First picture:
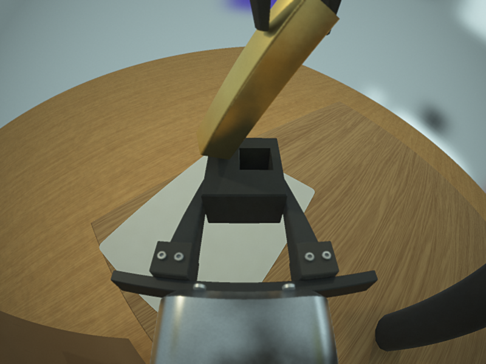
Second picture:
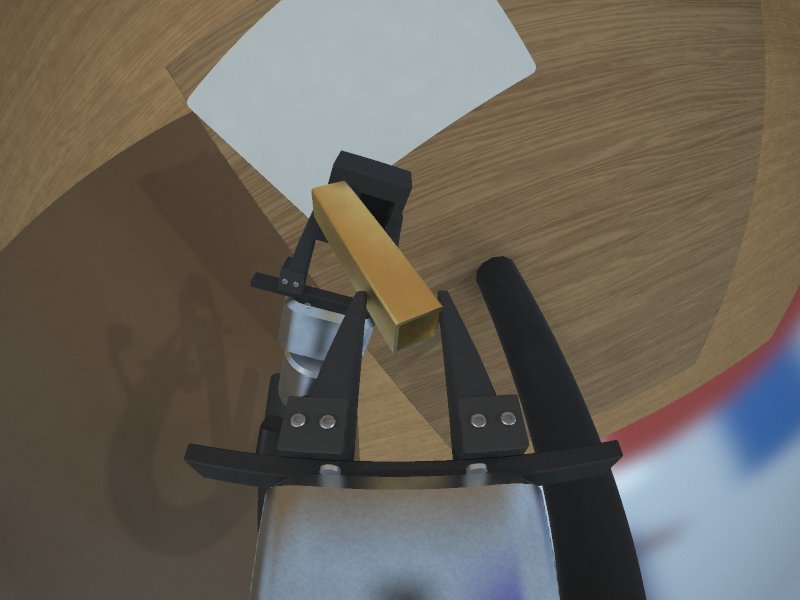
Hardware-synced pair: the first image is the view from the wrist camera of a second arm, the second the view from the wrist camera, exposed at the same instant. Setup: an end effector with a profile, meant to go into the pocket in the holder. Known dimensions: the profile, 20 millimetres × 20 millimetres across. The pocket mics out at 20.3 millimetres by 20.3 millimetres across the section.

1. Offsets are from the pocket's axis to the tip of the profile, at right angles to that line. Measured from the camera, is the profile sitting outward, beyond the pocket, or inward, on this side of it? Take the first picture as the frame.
Outward

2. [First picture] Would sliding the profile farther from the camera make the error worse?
Yes

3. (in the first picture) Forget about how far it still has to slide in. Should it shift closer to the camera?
Yes

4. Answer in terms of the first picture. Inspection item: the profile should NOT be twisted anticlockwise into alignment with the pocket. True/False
True

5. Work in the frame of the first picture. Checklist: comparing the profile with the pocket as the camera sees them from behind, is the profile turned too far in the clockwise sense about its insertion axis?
No

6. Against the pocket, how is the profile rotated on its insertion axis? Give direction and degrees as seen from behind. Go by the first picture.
Anticlockwise 18°

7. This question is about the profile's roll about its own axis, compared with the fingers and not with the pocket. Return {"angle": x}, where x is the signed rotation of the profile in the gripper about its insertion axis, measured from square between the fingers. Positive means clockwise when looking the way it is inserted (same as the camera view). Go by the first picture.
{"angle": 5}

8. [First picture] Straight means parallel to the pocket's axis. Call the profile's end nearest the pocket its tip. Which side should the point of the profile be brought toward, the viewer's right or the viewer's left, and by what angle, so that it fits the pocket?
The viewer's right, 30°

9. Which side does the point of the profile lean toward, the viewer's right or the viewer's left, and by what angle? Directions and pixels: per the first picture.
The viewer's left, 30°

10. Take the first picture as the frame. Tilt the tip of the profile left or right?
Right

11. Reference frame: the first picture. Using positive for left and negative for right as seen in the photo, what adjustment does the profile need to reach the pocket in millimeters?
-26 mm

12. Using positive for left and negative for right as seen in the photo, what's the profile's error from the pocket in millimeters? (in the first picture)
+26 mm

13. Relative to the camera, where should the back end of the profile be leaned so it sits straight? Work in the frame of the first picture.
Away from the camera

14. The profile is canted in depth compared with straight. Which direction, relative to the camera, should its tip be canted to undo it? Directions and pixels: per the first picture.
Toward the camera
